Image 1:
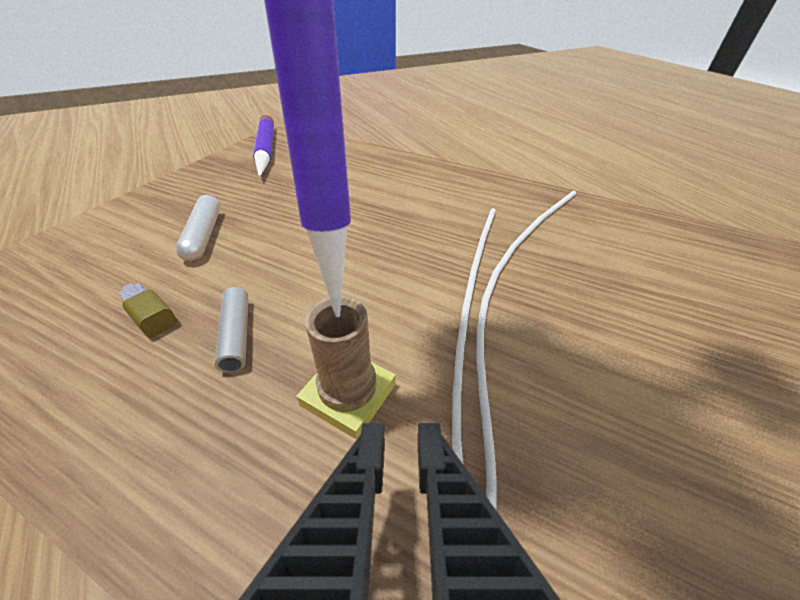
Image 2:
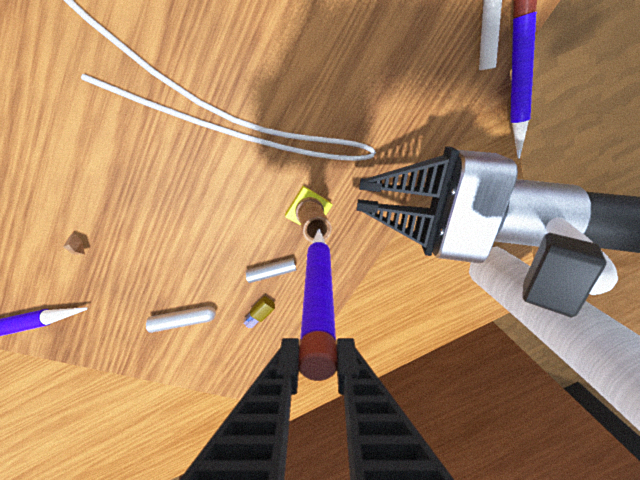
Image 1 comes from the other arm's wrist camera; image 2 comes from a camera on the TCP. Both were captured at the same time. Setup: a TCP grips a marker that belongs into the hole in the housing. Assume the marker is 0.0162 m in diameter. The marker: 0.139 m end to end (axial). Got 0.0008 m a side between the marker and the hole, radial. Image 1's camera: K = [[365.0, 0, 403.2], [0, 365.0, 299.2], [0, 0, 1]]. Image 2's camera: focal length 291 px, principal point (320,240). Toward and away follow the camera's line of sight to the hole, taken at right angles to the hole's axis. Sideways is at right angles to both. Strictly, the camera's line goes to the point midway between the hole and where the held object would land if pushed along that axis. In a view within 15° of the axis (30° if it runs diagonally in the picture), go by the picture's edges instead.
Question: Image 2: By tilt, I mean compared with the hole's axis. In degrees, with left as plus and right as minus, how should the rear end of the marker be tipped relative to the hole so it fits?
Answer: -10°
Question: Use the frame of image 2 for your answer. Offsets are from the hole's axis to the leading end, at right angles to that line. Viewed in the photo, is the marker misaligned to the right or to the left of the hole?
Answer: Right
